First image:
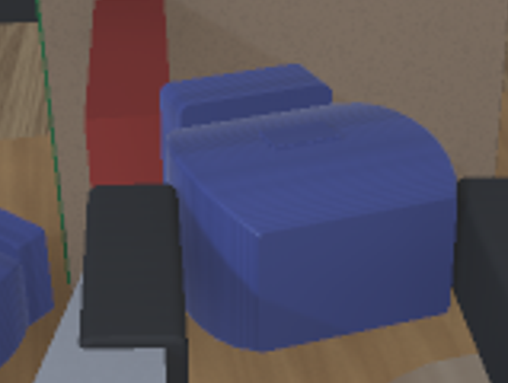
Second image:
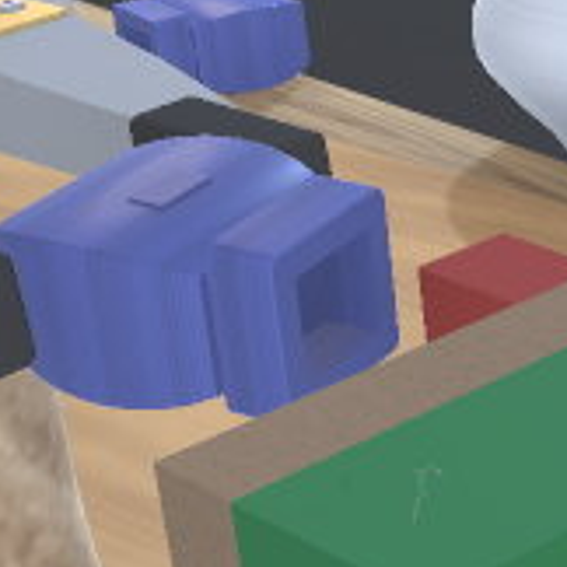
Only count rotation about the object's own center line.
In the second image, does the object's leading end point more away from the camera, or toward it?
Toward
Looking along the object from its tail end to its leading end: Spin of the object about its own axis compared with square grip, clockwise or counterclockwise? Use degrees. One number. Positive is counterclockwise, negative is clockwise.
1
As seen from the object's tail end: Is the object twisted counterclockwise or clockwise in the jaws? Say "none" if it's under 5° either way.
none
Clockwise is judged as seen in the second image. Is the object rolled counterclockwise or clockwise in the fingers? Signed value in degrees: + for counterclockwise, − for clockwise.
-1
